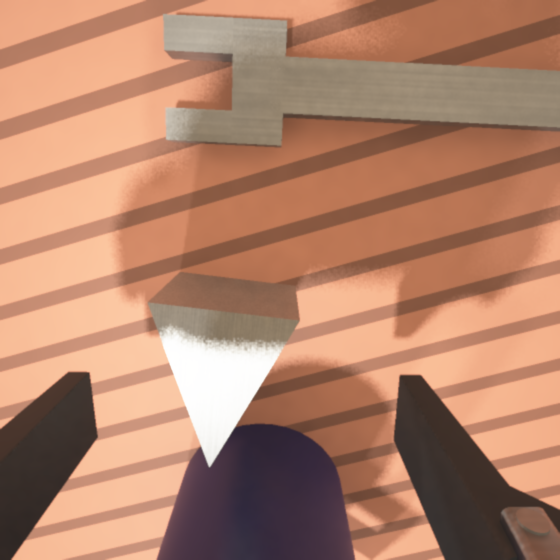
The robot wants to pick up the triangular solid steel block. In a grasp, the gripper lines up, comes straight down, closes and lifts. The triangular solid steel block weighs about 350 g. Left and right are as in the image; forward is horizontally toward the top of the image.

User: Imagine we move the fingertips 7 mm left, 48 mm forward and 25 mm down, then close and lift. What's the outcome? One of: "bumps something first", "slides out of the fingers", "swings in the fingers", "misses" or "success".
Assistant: misses
